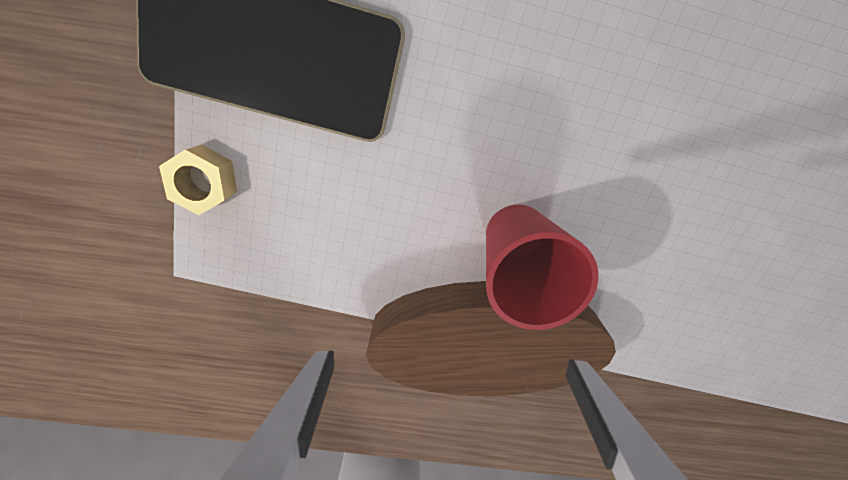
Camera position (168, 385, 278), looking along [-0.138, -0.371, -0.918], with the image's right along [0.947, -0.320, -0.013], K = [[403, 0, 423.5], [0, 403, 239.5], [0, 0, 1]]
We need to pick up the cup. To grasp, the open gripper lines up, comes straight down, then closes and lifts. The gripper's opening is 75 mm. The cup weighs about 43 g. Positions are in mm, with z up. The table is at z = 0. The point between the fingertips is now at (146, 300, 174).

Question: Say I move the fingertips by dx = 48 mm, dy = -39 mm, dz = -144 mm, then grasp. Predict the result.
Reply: It's held firmly, and lifts cleanly.

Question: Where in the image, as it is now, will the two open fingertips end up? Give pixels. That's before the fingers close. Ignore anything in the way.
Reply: (470, 241) and (582, 245)

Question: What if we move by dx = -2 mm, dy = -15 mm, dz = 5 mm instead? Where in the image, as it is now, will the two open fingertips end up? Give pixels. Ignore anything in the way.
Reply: (342, 404) and (572, 413)

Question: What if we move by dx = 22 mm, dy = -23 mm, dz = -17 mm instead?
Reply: (423, 359) and (622, 366)

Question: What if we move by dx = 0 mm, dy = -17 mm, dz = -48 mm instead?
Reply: (372, 315) and (540, 321)

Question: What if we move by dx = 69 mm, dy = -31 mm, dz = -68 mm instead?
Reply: (521, 277) and (676, 283)
